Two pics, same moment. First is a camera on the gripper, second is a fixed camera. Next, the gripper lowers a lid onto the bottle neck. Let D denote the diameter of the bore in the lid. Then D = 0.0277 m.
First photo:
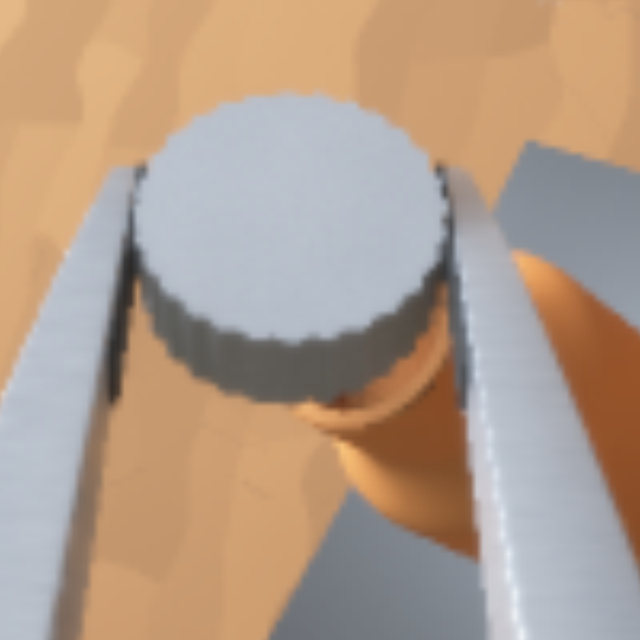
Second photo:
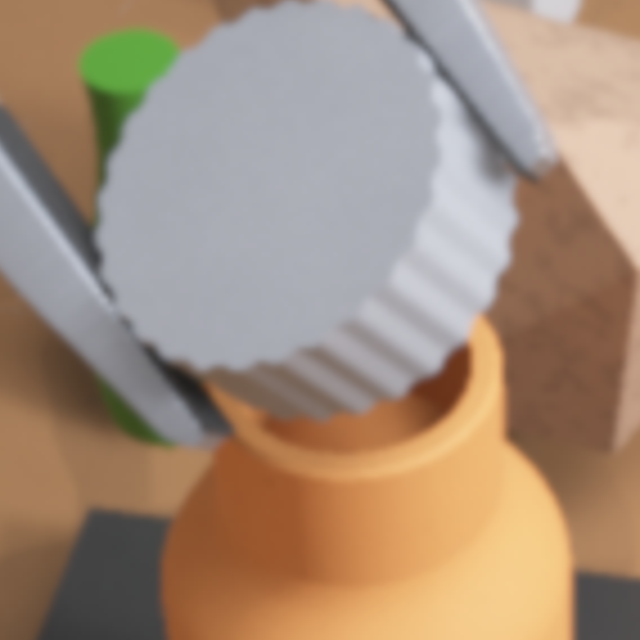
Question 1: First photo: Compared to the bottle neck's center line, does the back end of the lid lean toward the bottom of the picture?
No
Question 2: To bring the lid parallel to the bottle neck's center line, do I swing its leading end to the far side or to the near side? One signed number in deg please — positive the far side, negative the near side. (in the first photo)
-21
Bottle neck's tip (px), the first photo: (361, 323)
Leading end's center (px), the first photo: (289, 279)
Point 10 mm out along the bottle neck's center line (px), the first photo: (313, 293)
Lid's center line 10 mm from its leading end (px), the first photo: (290, 225)
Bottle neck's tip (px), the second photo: (352, 364)
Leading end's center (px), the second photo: (343, 238)
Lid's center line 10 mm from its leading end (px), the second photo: (281, 191)
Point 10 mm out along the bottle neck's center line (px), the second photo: (346, 279)
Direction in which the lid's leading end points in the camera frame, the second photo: [0.46, 0.40, 0.79]
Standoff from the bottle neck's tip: 14.6 mm
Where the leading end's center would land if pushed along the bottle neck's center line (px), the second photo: (352, 364)
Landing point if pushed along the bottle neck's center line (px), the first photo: (360, 324)
